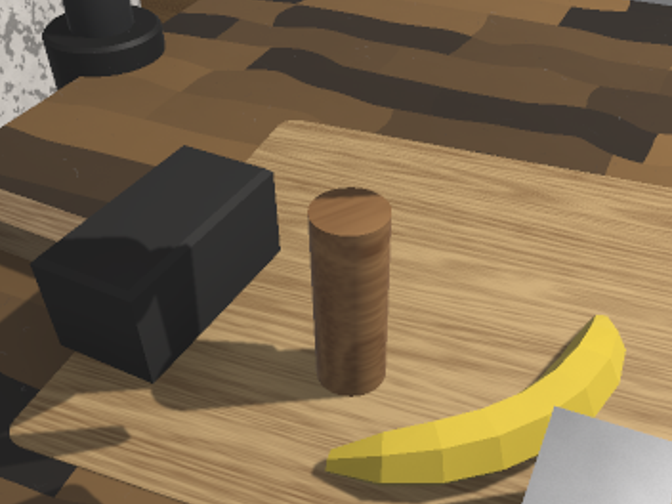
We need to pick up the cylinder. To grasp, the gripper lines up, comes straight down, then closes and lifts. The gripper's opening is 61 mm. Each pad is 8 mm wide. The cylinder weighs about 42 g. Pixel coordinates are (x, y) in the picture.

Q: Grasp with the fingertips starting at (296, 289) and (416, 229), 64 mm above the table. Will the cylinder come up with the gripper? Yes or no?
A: Yes
